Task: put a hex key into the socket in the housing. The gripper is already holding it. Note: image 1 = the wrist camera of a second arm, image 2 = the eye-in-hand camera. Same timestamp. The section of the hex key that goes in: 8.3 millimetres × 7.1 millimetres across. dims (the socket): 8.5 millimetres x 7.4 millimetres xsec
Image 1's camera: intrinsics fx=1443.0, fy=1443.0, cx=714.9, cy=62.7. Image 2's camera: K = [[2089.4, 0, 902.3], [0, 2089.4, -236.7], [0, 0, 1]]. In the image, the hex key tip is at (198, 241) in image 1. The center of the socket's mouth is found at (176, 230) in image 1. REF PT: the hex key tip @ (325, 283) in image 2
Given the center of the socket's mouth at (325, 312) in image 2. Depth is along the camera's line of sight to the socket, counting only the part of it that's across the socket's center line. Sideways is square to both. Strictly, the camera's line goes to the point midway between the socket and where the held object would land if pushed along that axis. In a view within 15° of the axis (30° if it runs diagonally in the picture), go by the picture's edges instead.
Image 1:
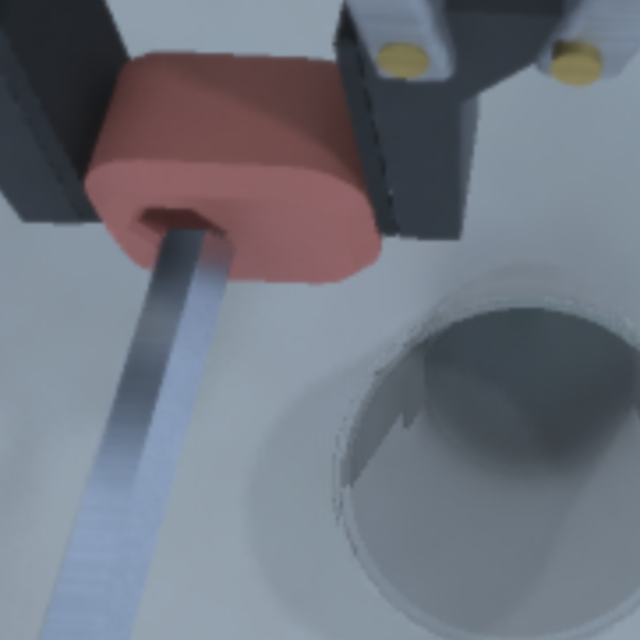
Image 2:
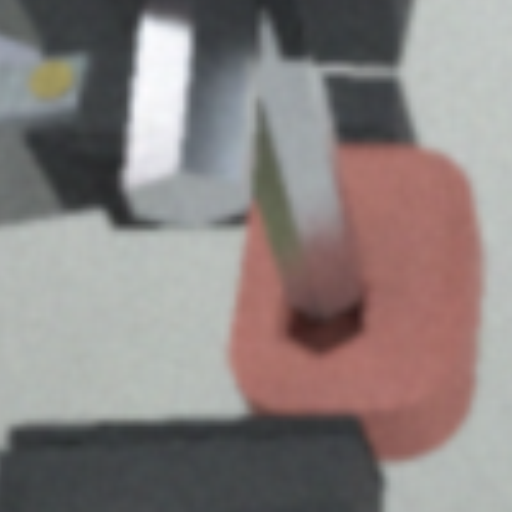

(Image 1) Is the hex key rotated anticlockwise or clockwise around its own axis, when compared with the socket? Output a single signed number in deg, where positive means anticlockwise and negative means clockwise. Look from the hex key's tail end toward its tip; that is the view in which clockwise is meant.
4
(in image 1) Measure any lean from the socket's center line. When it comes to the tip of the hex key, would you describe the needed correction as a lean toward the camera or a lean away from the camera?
Away
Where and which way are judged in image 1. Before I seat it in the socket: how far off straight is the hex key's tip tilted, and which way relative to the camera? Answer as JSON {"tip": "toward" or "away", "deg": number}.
{"tip": "toward", "deg": 3}
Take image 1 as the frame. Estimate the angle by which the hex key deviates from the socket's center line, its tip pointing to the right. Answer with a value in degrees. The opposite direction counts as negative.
1
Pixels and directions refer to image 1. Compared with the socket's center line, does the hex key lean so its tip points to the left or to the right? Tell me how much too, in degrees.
Right, 1°
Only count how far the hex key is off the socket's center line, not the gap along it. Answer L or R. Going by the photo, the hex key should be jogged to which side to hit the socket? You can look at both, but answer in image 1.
L
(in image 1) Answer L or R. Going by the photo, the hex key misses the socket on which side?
R
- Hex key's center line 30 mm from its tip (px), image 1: (113, 534)
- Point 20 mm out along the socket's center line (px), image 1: (126, 412)
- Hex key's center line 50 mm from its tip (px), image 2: (258, 31)
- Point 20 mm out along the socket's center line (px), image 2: (293, 218)
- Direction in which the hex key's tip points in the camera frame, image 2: [-0.11, 0.60, 0.79]
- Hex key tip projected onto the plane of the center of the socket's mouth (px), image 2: (327, 288)
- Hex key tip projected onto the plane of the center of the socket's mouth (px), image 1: (201, 230)
